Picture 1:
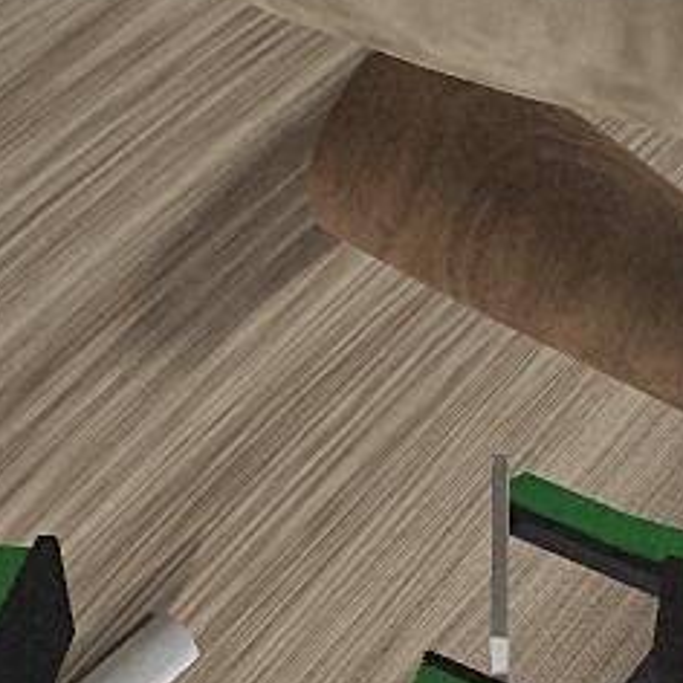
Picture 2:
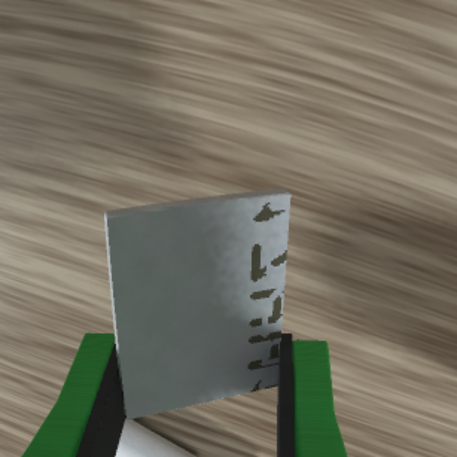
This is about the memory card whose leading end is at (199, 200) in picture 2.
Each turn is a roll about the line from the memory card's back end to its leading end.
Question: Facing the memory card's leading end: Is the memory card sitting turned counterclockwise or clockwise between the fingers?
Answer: counterclockwise

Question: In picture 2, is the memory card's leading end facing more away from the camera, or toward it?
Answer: toward

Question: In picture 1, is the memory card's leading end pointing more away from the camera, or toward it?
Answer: toward

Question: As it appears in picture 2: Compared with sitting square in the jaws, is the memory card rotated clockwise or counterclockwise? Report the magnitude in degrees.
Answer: counterclockwise, 24°

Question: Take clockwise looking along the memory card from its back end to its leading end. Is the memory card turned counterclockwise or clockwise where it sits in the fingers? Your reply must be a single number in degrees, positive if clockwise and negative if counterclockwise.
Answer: 24
